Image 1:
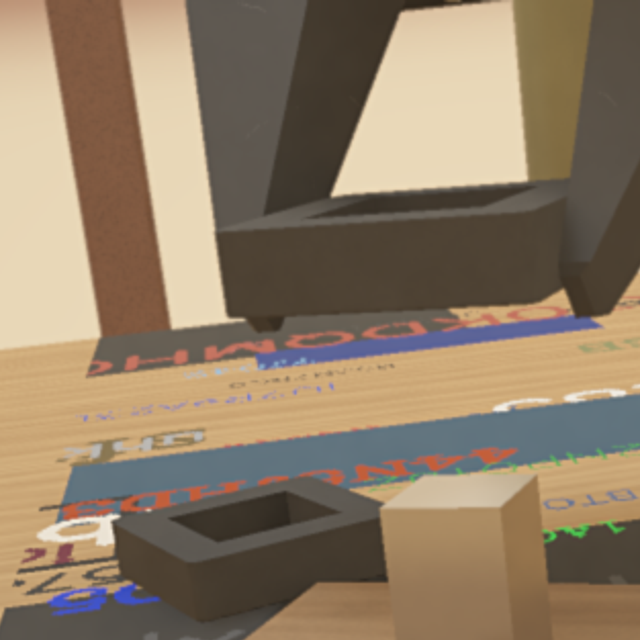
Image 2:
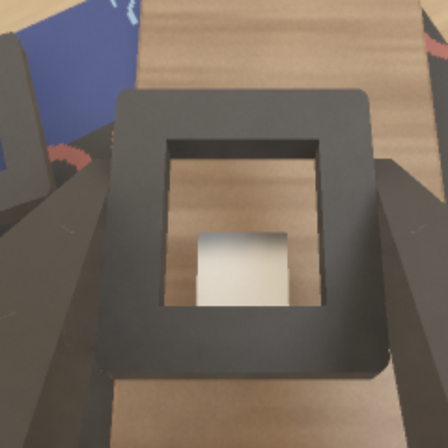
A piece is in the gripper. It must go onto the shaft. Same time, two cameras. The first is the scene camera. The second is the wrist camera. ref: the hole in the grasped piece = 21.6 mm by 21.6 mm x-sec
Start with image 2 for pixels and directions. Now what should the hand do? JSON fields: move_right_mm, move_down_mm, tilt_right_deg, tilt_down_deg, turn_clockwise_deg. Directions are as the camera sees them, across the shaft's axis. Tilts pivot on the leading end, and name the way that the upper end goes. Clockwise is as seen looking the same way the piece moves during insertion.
{"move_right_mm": 0.0, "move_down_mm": 1.6, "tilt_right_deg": 0, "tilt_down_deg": 0, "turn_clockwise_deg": 0}
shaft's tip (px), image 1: [460, 490]
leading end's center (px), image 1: [433, 285]
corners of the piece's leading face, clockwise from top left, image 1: [220, 320], [349, 269], [624, 254], [538, 305]
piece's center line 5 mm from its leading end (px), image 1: [428, 242]
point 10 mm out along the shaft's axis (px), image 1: [451, 409]
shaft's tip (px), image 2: [242, 280]
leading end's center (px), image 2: [242, 235]
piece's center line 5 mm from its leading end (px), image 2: [242, 226]
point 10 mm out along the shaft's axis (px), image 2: [242, 268]
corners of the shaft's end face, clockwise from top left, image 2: [198, 232], [286, 232], [289, 330], [195, 330]
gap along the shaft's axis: 25 mm
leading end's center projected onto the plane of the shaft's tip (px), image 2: [242, 270]
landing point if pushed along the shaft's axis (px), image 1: [455, 494]

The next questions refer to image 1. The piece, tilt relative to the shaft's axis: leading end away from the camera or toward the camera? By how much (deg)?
0.0°
